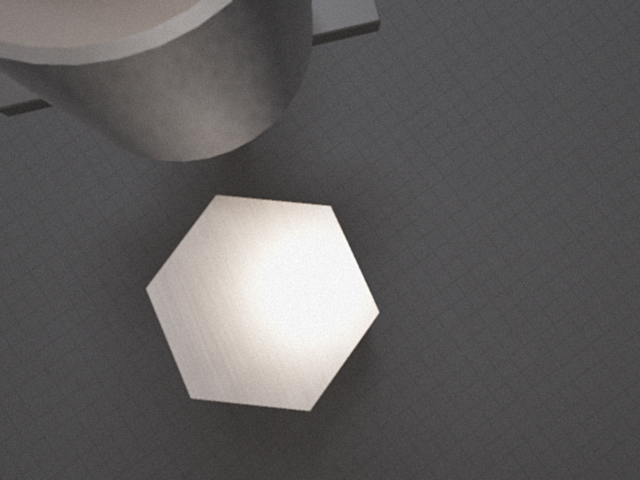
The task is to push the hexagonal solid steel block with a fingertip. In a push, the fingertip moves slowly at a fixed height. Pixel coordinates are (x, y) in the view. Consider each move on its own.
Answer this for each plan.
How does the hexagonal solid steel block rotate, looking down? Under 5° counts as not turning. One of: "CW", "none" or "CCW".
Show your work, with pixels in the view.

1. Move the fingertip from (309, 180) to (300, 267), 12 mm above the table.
Center of mass: (268, 298)
Looking along the push, its line passes 11 mm left of the center of mass.
Pushing on the left turns it clockwise.
Answer: CW

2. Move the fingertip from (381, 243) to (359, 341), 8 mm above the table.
Center of mass: (268, 298)
Looking along the push, its line passes 43 mm left of the center of mass.
Pushing on the left turns it clockwise.
Answer: CW

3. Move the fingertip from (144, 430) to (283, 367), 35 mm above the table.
Center of mass: (268, 298)
Looking along the push, its line passes 27 mm right of the center of mass.
Pushing on the right turns it counterclockwise.
Answer: CCW
